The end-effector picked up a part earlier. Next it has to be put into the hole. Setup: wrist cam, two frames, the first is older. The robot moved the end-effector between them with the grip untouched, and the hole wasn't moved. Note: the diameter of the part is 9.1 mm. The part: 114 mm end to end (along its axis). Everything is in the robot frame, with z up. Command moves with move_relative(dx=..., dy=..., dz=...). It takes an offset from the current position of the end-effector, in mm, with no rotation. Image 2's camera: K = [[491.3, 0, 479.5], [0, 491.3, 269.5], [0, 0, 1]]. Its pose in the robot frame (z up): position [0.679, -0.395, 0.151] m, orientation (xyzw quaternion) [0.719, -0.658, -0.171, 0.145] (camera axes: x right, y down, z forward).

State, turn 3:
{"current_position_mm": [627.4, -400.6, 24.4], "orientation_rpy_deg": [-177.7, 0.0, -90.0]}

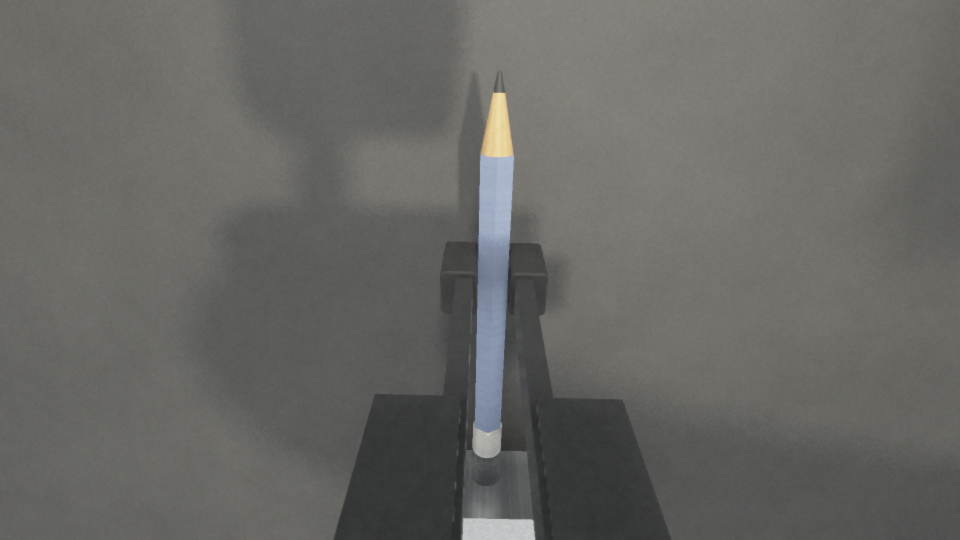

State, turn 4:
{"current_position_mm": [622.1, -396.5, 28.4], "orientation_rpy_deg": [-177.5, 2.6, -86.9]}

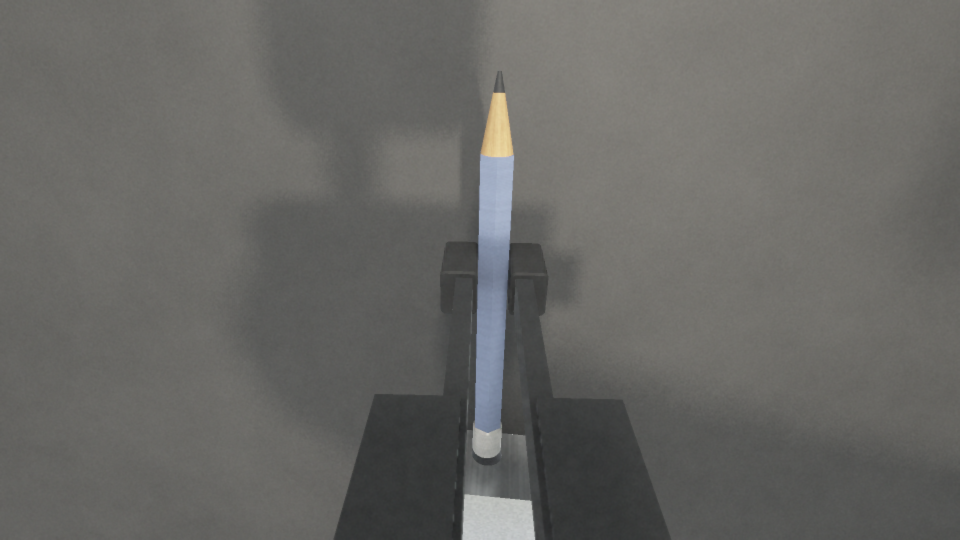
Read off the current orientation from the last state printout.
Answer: [-177.5, 2.6, -86.9]
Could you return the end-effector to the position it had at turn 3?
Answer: move_relative(dx=5.3, dy=-4.1, dz=-4.0)
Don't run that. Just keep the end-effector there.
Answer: move_relative(dx=0.0, dy=0.0, dz=0.0)
